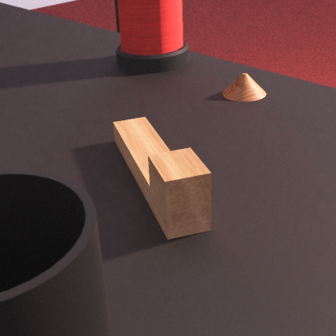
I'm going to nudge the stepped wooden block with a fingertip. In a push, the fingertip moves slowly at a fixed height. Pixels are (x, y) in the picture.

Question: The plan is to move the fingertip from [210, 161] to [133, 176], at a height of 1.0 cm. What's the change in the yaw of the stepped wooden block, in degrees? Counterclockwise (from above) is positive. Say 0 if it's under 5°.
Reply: 35
